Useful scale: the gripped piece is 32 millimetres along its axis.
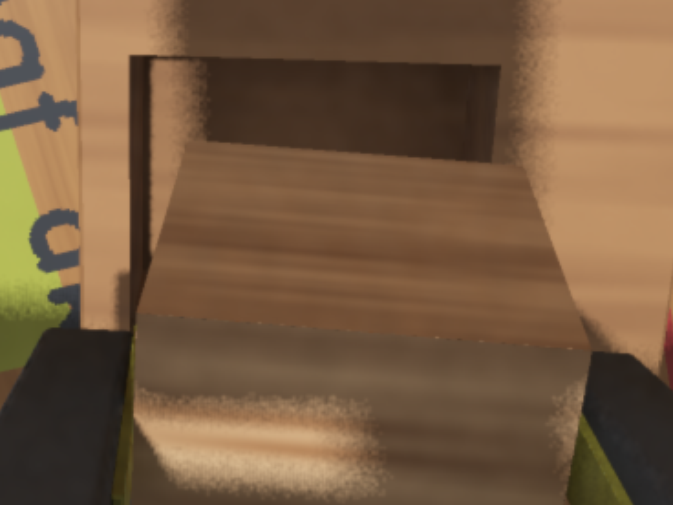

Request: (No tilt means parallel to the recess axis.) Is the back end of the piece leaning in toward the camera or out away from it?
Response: away

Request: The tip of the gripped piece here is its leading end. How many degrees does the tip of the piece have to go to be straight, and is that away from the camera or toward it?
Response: 2°, away from the camera

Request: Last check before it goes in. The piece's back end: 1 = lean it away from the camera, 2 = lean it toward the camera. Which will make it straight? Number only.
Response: 2

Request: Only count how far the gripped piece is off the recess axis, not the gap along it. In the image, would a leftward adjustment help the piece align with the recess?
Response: Yes

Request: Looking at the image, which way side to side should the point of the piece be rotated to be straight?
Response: Left

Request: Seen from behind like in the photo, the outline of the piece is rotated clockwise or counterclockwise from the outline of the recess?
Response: clockwise

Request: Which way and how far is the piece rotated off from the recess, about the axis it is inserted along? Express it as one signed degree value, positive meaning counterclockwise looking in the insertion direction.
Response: -2°

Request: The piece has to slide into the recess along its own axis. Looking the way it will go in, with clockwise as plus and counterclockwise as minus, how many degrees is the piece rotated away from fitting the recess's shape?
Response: +2°
